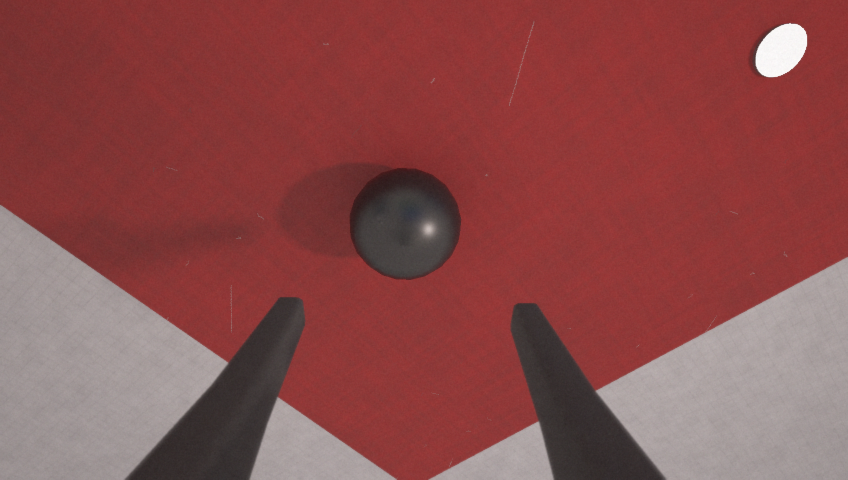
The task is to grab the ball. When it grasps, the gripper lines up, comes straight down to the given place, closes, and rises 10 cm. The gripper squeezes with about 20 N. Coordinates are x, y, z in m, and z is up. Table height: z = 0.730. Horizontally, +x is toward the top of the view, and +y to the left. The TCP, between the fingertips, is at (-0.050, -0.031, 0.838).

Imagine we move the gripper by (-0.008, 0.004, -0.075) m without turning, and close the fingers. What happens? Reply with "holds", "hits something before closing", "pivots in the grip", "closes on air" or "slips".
holds
